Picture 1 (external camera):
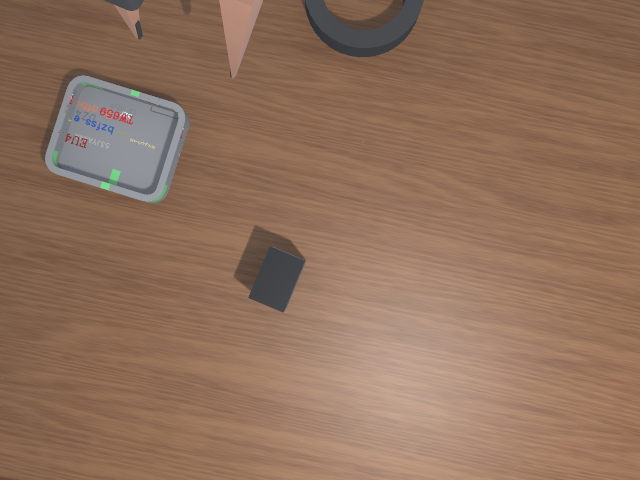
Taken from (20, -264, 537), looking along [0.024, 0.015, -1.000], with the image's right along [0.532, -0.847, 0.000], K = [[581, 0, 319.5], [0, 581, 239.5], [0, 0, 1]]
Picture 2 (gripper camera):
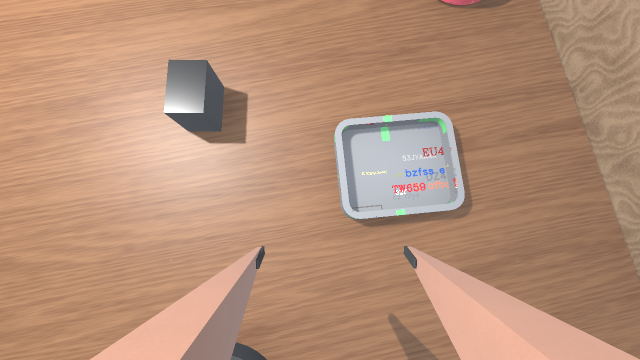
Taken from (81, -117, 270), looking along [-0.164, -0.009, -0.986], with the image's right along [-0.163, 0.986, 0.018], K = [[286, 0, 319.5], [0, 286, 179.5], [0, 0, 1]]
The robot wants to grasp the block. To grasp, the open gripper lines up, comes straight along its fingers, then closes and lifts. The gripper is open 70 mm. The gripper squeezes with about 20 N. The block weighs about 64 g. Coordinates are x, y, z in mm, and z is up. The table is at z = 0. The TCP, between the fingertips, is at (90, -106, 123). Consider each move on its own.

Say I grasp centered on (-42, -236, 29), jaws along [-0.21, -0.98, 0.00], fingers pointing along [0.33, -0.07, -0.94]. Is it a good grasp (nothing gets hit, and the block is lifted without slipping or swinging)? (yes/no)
no

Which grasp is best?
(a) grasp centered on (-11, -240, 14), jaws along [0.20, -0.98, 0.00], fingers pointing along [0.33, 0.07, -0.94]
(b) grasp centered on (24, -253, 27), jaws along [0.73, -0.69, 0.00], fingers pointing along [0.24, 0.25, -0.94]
(a)

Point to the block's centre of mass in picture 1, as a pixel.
(278, 278)

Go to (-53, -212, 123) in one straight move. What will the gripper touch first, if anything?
Nothing

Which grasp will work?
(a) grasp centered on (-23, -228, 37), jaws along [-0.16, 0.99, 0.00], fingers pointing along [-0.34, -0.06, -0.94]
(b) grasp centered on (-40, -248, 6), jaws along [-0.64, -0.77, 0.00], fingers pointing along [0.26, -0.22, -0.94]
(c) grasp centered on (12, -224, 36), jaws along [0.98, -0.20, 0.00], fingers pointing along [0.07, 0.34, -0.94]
(a)

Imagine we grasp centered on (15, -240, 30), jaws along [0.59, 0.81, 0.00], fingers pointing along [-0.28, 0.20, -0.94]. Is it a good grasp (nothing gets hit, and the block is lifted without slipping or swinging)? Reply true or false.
false
